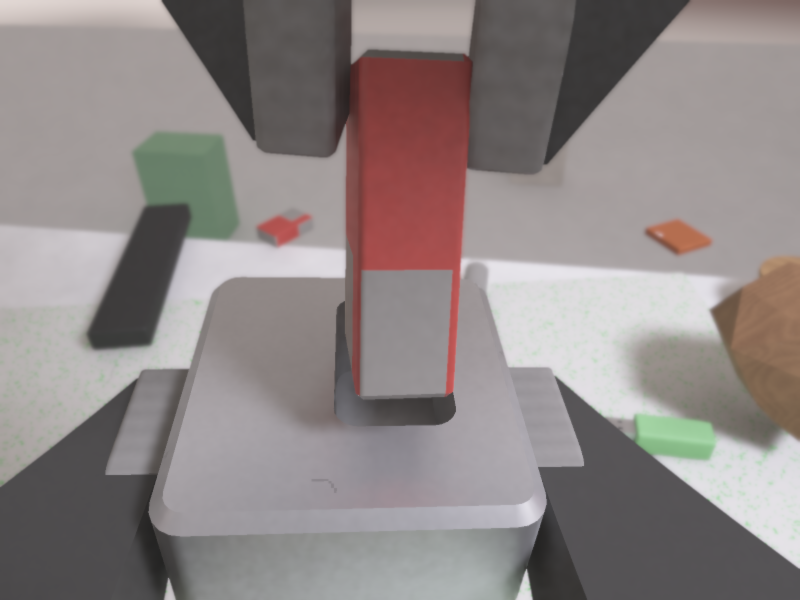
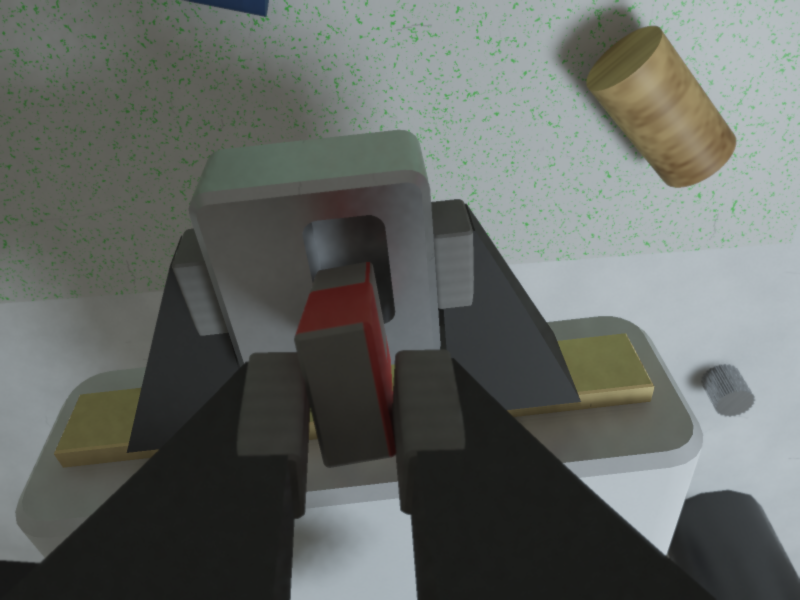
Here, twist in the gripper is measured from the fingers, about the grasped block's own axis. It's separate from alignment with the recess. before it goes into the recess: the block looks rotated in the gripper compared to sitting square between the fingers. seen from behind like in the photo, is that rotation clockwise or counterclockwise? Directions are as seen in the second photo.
counterclockwise
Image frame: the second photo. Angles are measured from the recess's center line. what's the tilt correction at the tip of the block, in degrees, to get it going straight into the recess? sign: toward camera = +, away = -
+20°
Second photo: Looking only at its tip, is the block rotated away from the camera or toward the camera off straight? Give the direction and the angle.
Away from the camera, 20°
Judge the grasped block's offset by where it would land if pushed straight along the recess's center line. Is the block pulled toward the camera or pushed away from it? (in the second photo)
pushed
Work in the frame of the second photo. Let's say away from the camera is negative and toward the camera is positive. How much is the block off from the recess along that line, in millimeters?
-6.2 mm
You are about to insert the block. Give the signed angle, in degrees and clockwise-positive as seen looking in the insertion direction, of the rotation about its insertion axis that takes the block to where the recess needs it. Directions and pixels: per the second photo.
+4°
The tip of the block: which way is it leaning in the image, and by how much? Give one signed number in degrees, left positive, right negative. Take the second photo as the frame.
-2°
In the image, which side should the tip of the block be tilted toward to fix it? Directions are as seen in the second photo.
Left
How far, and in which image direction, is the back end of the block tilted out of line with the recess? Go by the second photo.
2° to the left
